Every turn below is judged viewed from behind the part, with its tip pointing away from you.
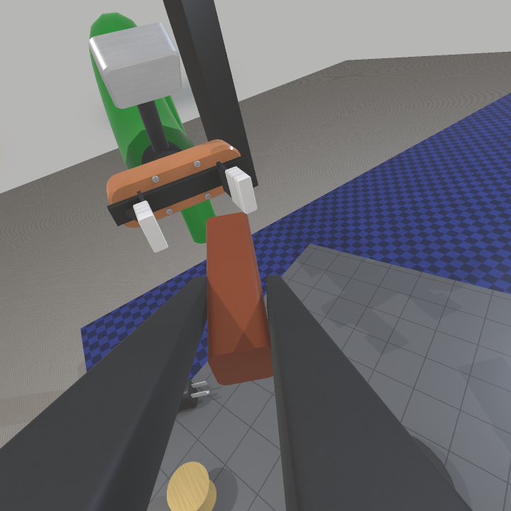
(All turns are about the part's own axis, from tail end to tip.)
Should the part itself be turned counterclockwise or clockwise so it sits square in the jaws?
Clockwise
